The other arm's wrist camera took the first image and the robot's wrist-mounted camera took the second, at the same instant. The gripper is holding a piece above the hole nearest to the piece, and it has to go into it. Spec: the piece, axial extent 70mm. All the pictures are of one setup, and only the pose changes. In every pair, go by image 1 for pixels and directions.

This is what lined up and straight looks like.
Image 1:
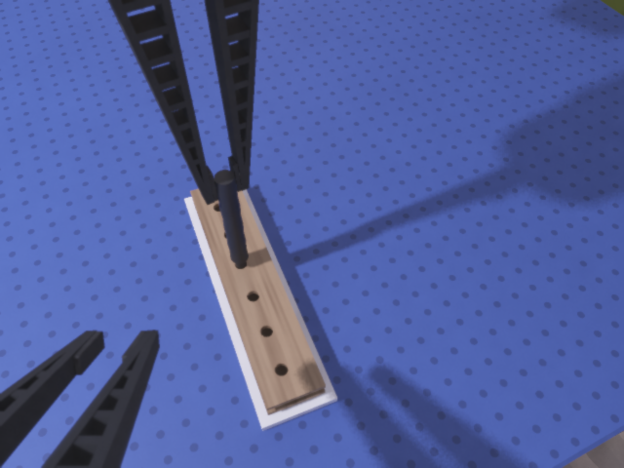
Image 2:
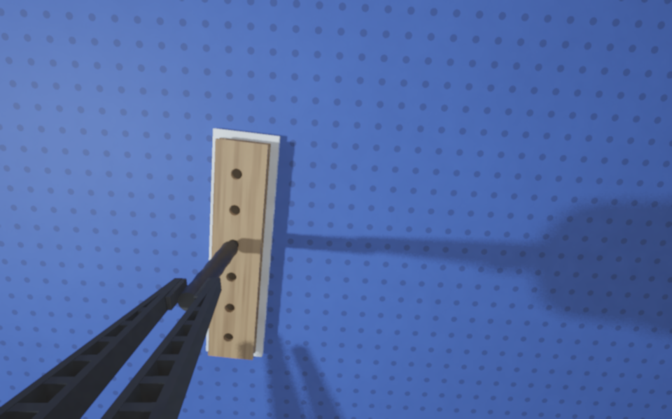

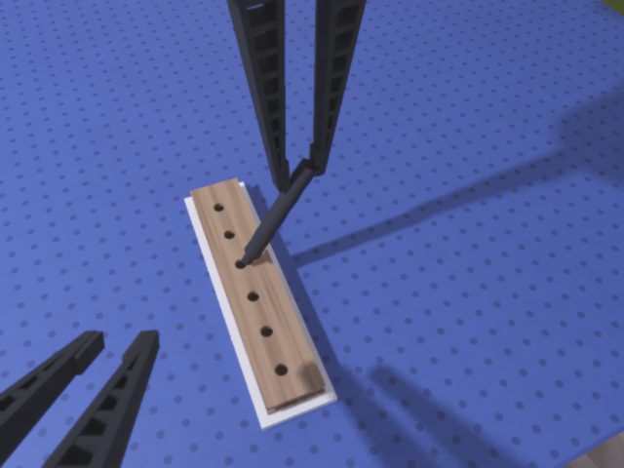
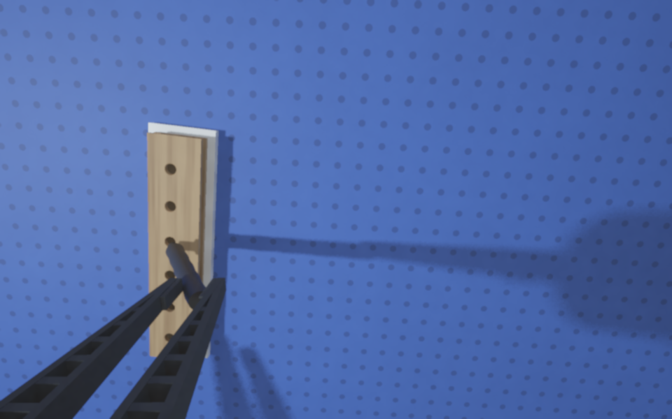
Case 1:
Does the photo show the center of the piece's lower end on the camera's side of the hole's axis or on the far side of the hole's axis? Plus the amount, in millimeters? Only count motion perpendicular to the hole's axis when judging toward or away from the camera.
camera's side, 1.1 mm

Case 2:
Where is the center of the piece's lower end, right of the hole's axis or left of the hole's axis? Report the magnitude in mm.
right, 3.3 mm
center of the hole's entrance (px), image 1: (240, 263)
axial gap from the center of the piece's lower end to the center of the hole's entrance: 3.2 mm

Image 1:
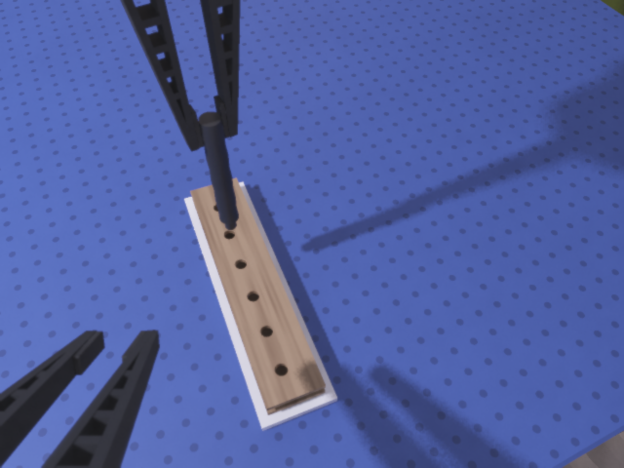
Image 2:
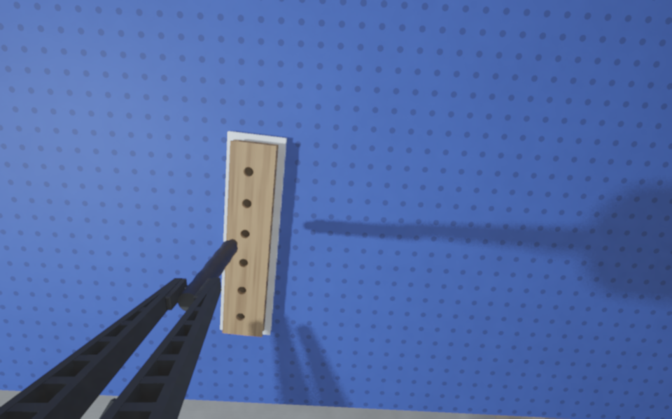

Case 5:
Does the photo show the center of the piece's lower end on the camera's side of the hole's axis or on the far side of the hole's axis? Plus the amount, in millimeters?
far side, 4.4 mm

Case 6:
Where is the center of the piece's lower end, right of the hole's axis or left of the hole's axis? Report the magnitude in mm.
left, 1.3 mm
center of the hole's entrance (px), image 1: (240, 263)
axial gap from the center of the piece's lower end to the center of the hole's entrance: 29.8 mm

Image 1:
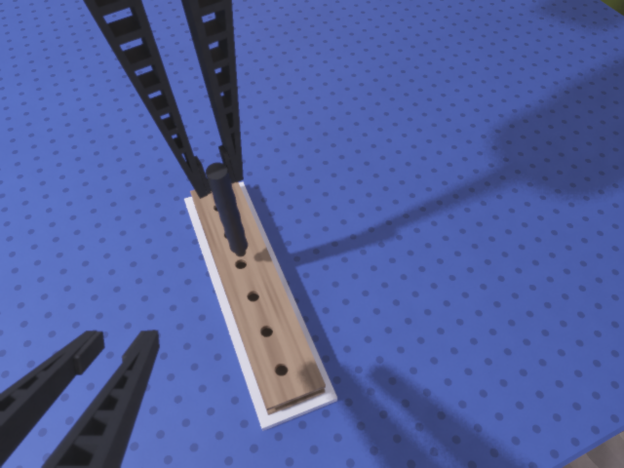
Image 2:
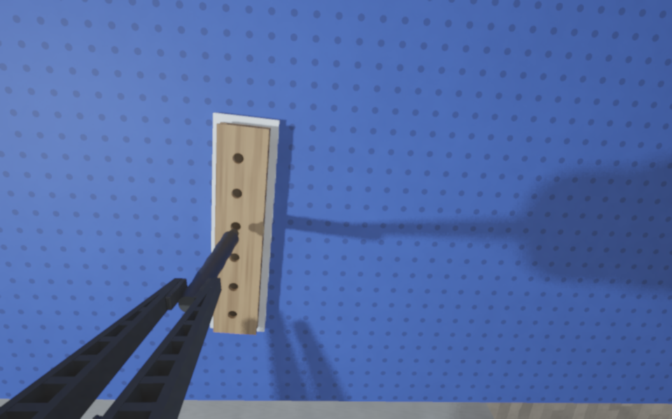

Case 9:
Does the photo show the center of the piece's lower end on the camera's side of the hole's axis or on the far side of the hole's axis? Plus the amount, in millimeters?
far side, 0.4 mm

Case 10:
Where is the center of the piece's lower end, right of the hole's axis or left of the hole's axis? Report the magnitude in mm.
right, 1.1 mm
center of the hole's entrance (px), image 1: (240, 263)
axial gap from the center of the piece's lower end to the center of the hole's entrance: 10.5 mm

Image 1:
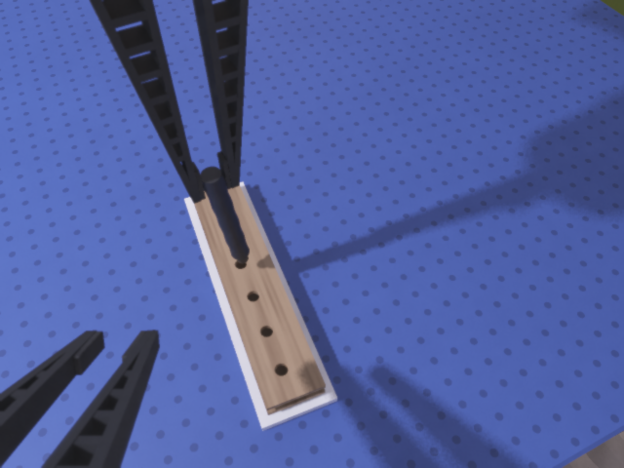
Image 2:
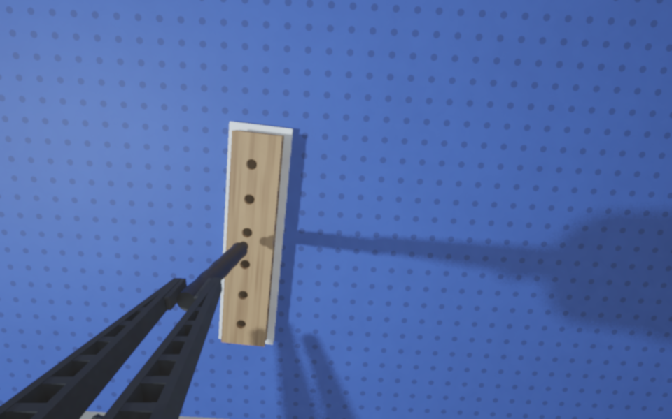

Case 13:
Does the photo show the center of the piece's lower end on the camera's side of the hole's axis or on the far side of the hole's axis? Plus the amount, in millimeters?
camera's side, 4.5 mm

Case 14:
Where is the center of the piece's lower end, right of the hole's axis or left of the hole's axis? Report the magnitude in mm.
right, 1.6 mm
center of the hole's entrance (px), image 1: (240, 263)
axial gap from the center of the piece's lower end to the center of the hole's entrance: 11.2 mm

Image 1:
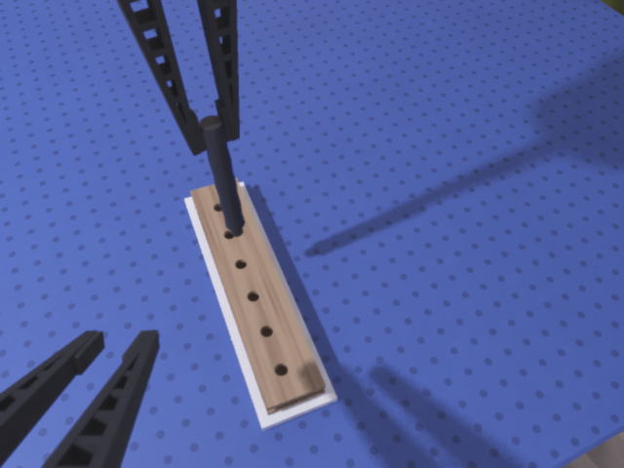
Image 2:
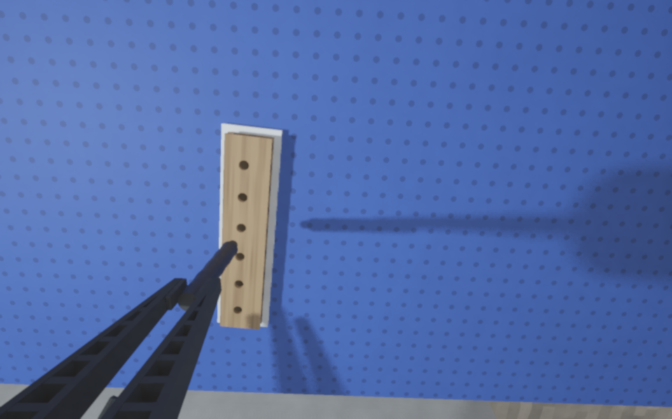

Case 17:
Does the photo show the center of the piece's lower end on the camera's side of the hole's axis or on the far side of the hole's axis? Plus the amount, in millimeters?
far side, 0.5 mm

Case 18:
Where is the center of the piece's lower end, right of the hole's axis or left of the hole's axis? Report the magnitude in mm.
right, 1.2 mm
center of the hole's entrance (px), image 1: (240, 263)
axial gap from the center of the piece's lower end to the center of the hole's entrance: 28.3 mm
